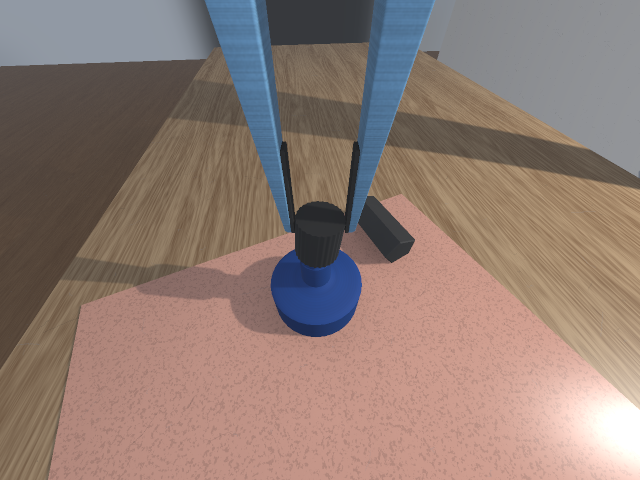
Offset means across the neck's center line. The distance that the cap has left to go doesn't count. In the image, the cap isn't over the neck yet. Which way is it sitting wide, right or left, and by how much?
Right, 0.8 mm
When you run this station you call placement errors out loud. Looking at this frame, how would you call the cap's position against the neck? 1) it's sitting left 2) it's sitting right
2
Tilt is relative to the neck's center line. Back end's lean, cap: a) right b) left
a
